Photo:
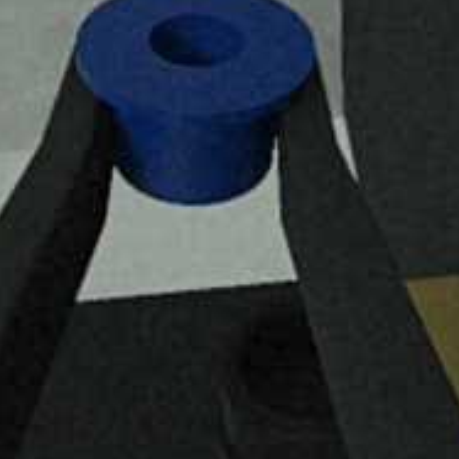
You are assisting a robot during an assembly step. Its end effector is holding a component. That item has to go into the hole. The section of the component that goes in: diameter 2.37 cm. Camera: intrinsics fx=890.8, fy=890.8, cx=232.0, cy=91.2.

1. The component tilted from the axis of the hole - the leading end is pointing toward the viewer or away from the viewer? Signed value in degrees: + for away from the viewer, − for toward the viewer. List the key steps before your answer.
Leading end at (193, 149)
10 mm back along its center line: (194, 95)
If it were straight, that would be at (184, 92)
The difference has a component of 3.5 px toward the viewer
At about 3.75 px/mm, that's 3.5 / 3.75 = 0.9 mm
Its tail end leans asin(0.9 / 10) = 5° that way, so its leading end points away from the viewer
Answer: 5
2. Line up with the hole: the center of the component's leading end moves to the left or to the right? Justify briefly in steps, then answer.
Leading end at (193, 149), hole at (312, 356)
Gap along the axis ≈ 42.6 mm
Pushed straight in, it lands at (224, 349)
Its miss has a component of 86.7 px to the left
Scale that way ≈ 5.88 px/mm
Offset = 86.7 / 5.88 = 14.7 mm
Answer: right
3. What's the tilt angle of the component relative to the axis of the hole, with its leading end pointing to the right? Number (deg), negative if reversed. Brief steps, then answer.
Leading end at (193, 149)
10 mm back along its center line: (194, 95)
If it were straight, that would be at (184, 92)
The difference has a component of 10.4 px to the right
At about 7.12 px/mm, that's 10.4 / 7.12 = 1.5 mm
Its tail end leans asin(1.5 / 10) = 9° that way, so its leading end points to the left
Answer: -9
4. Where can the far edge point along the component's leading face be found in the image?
(191, 100)
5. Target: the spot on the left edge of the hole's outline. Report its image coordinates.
(240, 364)
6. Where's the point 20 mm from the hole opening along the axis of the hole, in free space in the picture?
(305, 268)
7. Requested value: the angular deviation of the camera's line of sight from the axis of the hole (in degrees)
41
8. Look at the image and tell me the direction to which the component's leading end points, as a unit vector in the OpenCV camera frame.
[-0.05, 0.80, 0.60]
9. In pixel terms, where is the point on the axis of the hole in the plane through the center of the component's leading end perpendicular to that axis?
(295, 152)
